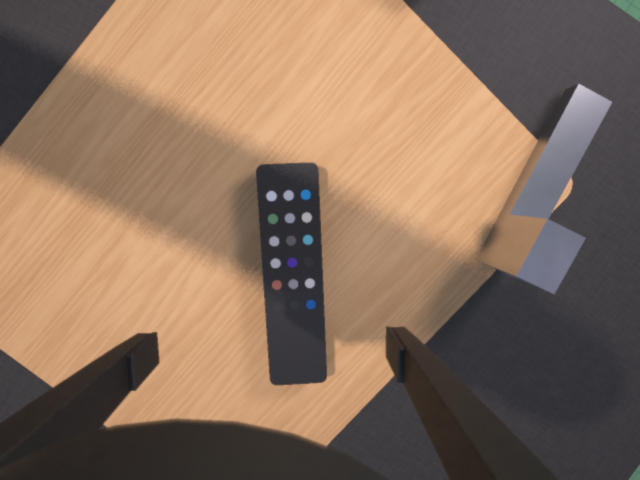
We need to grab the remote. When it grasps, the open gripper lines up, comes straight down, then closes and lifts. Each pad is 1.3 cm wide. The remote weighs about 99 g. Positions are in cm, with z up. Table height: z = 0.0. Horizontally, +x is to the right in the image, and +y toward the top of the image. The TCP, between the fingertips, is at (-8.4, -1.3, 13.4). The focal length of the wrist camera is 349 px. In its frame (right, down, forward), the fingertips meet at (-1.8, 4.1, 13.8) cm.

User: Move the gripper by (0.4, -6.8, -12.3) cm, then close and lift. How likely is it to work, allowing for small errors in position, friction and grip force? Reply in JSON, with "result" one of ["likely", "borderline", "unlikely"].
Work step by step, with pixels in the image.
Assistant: Open fingertips: (237, 361) and (352, 357)
Their height above the table: 1.1 cm
Way in: clear.
The fingers overlap it by 0.6 cm from their tips.
Width at the pads: 4.3 cm
Once gripped, the pads press on it head-on.
Weight: about 99 g
Center of mass: (293, 275), 6.5 cm horizontally from the middle of where it's gripped
The pads can hold that.
Answer: {"result": "likely"}
